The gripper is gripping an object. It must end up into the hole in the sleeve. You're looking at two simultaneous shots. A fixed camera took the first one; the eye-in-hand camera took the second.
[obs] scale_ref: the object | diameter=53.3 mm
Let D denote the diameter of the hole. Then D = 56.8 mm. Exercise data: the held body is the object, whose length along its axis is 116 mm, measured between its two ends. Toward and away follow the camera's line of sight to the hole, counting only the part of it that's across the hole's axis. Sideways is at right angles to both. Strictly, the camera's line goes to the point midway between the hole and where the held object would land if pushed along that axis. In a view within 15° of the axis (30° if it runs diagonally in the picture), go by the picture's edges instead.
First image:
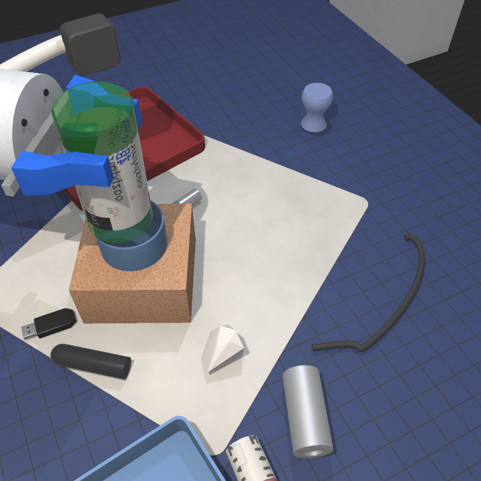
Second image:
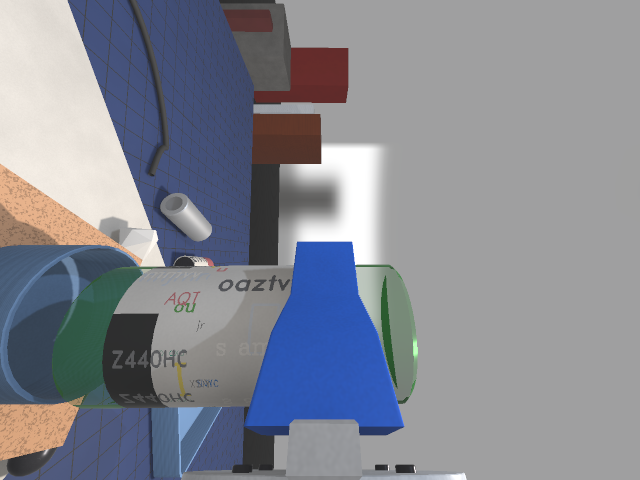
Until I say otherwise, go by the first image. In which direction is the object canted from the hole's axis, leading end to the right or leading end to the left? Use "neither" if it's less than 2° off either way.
neither
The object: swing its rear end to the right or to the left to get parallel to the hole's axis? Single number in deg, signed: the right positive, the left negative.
-1
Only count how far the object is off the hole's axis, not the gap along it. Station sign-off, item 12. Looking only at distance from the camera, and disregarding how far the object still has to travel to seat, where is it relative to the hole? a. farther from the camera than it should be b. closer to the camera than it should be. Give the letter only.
b
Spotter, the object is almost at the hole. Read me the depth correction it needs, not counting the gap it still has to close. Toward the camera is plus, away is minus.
-2.8 mm
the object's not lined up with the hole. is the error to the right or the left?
to the left
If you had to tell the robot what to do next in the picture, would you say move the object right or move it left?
I'd say move it right.
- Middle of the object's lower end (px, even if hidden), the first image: (120, 219)
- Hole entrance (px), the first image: (128, 221)
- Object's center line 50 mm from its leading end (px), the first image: (110, 176)
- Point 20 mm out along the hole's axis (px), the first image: (124, 205)
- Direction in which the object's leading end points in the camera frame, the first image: [-0.01, 0.63, 0.78]
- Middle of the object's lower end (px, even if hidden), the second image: (117, 330)
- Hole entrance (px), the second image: (96, 316)
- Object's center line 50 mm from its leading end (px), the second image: (237, 329)
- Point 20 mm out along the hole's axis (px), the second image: (145, 317)
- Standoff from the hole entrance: 7.4 mm
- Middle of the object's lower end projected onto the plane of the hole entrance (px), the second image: (99, 330)
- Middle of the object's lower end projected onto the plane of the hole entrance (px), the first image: (122, 225)
